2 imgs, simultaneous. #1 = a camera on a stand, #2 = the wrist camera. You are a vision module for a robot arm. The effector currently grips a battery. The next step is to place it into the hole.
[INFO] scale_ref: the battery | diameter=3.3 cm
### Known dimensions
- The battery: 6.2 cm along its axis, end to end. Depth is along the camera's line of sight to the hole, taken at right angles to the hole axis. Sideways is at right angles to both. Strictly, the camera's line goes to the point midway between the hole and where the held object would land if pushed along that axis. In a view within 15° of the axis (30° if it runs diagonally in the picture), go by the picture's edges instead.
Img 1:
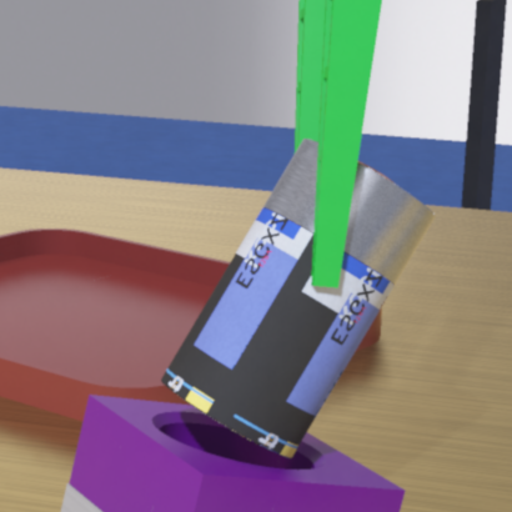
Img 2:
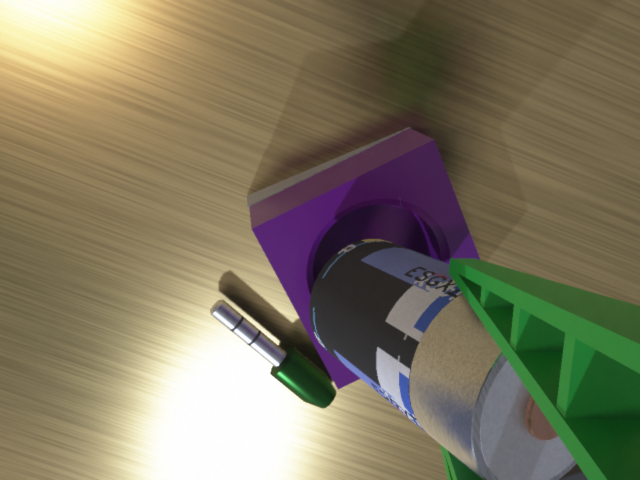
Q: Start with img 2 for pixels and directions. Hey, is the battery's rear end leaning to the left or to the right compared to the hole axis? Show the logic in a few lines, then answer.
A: Tip at [365, 300]
50 mm back along its center line: [502, 379]
If it were straight, that would be at [425, 414]
The difference has a component of 84.9 px to the right
At about 5.47 px/mm, that's 84.9 / 5.47 = 15.5 mm
Its rear end leans asin(15.5 / 50) = 18° that way, so its tip points to the left
Final answer: right

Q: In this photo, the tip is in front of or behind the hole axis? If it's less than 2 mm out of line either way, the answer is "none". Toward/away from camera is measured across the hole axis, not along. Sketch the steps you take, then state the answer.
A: Img 2: tip at [365, 300], hole at [379, 270]
Img 1: tip at [225, 419], hole at [238, 439]
Let g be the gap along the axis, d the offset away from img 2's camera, and s the offset to the right in img 2
s ≈ -7.3 mm
In img 2 it looks 4.5 mm out along the axis: 0.43 g + 0.9 d + 0.05 s = 4.5
In img 1 it looks 3.5 mm out along the axis: 0.97 g - 0.18 d + 0.14 s = 3.5
Solving: g = 5.2 mm, d = 2.9 mm
Final answer: behind

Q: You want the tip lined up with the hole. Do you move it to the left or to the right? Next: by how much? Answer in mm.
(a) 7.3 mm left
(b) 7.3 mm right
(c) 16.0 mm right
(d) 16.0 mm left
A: b
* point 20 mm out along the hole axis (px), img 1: [260, 353]
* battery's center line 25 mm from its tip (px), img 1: [284, 320]
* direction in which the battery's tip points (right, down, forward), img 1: [-0.51, 0.86, 0.04]
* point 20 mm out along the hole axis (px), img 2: [400, 301]
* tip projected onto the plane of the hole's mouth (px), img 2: [361, 292]
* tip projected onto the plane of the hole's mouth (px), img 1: [220, 442]

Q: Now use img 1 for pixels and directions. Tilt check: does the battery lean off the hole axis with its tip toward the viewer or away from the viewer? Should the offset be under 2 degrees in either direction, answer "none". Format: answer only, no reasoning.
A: toward

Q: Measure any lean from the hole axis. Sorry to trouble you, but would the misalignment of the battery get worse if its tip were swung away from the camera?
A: No
